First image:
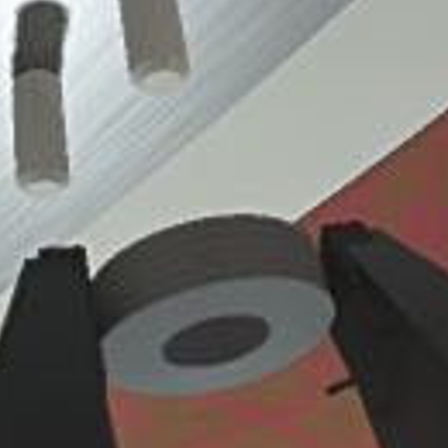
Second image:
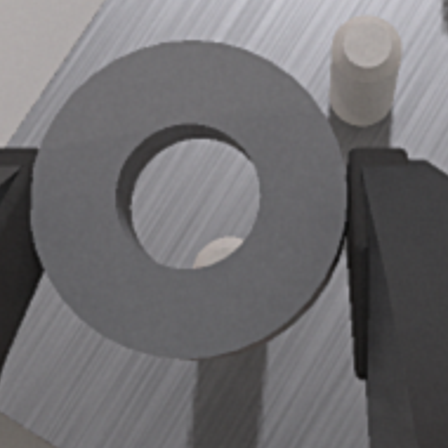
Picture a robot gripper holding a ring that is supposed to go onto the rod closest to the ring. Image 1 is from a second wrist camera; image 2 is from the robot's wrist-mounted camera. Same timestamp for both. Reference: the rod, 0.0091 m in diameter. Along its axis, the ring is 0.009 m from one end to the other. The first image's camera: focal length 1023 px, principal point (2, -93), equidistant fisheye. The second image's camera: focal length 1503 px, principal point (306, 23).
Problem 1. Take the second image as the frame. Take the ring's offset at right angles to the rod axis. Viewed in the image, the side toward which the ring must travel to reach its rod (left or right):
Right
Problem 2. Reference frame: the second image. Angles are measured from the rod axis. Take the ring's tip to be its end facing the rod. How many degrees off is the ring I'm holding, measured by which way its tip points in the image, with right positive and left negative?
3°
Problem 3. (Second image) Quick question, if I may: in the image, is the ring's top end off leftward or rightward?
It is off 3° leftward.
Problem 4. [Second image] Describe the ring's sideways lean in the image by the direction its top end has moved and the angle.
Left, 3°
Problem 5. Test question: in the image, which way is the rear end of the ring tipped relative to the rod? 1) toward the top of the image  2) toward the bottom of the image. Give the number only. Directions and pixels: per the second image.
2
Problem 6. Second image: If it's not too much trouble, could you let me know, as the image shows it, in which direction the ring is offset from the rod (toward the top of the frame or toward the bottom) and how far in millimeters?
Toward the top of the frame, 1 mm
